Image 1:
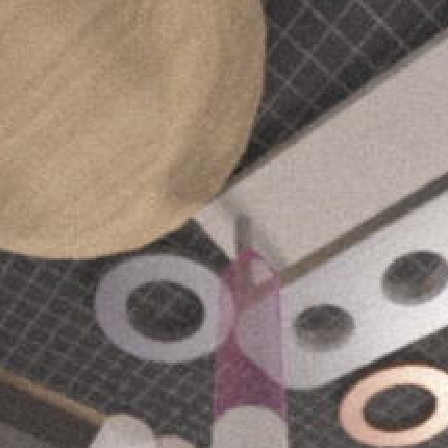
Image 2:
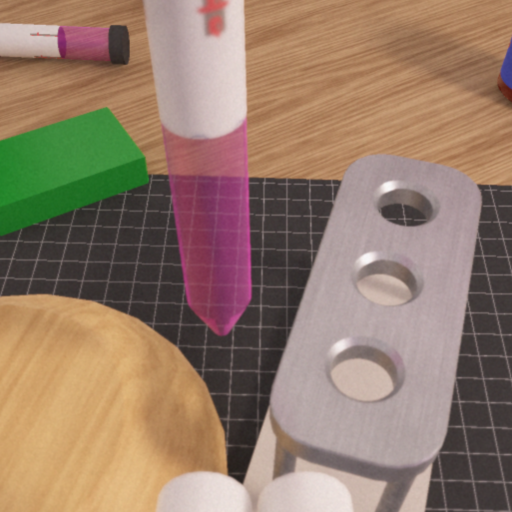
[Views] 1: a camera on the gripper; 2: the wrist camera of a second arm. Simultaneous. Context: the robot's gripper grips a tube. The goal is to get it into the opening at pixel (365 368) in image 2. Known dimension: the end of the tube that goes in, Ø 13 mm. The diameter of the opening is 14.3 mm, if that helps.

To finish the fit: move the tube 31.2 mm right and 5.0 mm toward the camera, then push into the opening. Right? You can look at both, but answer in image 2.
Yes. It's already straight, so go ahead.
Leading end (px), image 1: (249, 252)
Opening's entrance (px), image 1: (322, 329)
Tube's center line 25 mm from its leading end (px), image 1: (249, 323)
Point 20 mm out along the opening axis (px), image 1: (329, 385)
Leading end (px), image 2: (222, 329)
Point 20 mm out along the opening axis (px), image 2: (381, 308)
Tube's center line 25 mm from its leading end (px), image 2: (214, 247)
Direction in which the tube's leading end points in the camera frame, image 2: [0.01, 0.58, 0.82]
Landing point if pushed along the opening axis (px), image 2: (222, 334)
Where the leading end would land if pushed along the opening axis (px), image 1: (249, 248)
